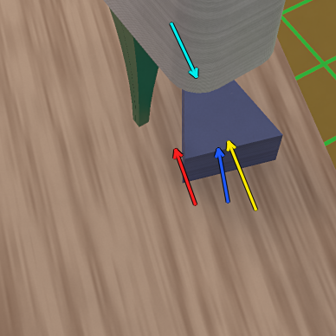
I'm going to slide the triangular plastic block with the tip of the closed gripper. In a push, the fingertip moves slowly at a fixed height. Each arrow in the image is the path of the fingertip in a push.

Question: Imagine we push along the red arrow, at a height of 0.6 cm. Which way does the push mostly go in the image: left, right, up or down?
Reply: up

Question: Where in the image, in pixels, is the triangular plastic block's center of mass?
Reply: [214, 115]

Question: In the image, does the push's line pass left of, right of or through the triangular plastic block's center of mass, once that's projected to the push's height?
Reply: Left of it

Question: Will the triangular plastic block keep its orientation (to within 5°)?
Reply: No.
